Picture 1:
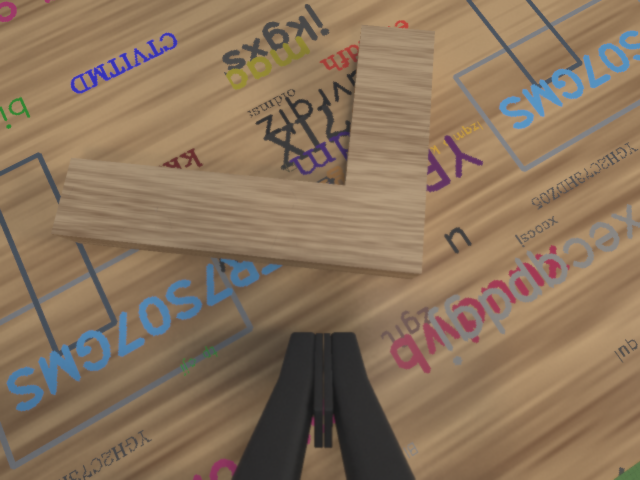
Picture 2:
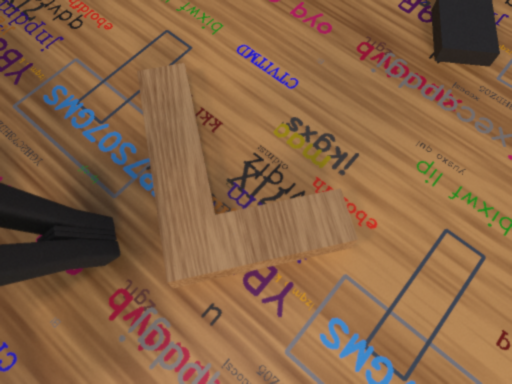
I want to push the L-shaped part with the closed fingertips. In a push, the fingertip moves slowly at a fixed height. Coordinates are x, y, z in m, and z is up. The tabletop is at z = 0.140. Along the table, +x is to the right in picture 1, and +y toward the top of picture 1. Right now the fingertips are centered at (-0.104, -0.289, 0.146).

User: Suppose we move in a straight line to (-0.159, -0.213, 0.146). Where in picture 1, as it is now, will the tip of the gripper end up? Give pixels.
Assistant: (183, 145)

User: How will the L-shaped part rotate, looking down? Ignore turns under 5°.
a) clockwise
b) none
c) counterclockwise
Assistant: a

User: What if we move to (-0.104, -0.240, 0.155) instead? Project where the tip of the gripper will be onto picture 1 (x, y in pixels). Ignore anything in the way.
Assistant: (322, 205)

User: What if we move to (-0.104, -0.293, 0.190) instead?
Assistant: (323, 379)
